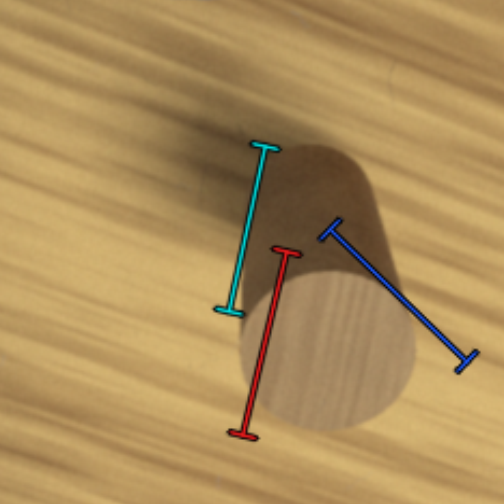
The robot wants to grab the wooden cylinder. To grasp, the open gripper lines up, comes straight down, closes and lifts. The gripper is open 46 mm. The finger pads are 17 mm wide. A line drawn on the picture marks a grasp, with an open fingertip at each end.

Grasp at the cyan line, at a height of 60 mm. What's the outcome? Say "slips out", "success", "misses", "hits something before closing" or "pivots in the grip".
hits something before closing
